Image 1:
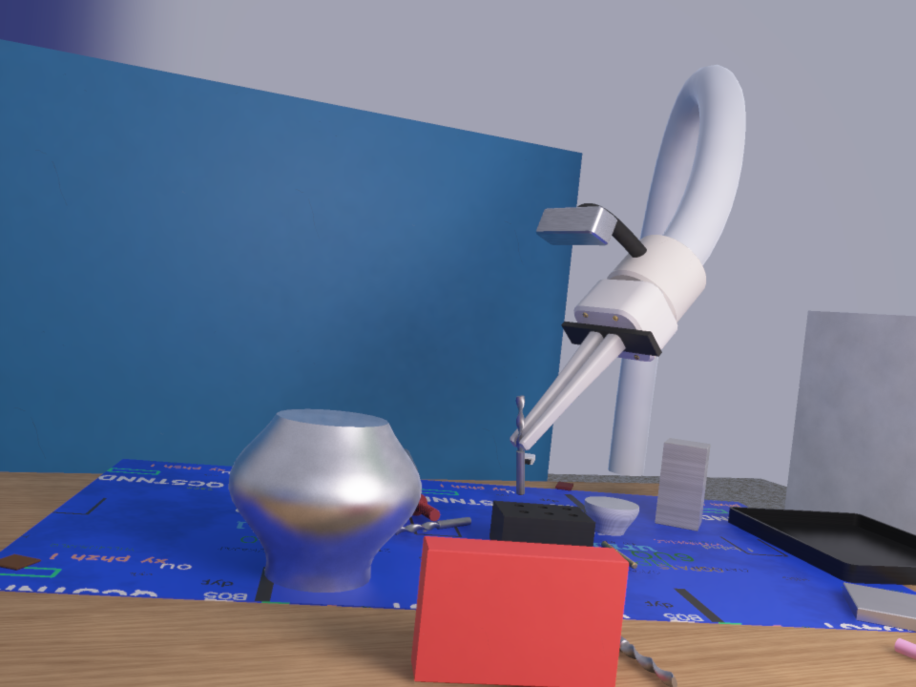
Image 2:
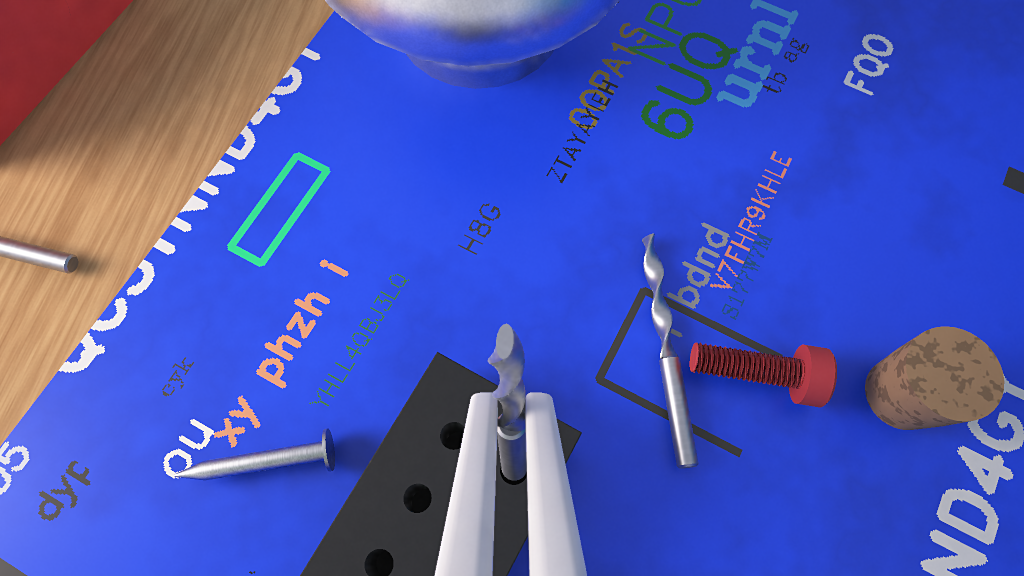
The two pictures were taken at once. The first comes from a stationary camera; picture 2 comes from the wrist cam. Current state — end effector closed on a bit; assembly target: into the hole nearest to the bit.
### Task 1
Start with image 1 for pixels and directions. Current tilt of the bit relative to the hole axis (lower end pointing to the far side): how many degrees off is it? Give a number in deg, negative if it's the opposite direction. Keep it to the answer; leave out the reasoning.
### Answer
8

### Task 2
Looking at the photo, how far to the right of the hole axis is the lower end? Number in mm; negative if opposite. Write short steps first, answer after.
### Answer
Lower end at (520, 494), hole at (518, 505)
Gap along the axis ≈ 9.2 mm
Pushed straight in, it lands at (519, 505)
Its miss has a component of 0.4 px right
Scale that way ≈ 1.28 px/mm
Offset = 0.4 / 1.28 = 0.3 mm
Answer: 0.3

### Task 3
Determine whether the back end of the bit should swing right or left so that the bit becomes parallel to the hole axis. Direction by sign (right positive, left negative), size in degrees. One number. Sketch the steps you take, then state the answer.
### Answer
Lower end at (520, 494)
50 mm back along its center line: (520, 432)
If it were straight, that would be at (527, 430)
The difference has a component of 6.7 px left
At about 1.29 px/mm, that's 6.7 / 1.29 = 5.2 mm
Its back end leans asin(5.2 / 50) = 6° that way, so its lower end points right
Answer: 6
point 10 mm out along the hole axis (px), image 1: (520, 493)
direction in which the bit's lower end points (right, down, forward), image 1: [0.01, 0.99, 0.17]
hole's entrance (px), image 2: (513, 470)
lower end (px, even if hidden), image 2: (514, 468)
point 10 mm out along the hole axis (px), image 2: (514, 466)
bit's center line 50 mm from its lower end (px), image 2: (509, 400)
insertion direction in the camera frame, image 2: [-0.01, 0.34, 0.94]
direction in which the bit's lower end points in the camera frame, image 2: [0.03, 0.50, 0.87]
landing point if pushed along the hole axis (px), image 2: (513, 471)
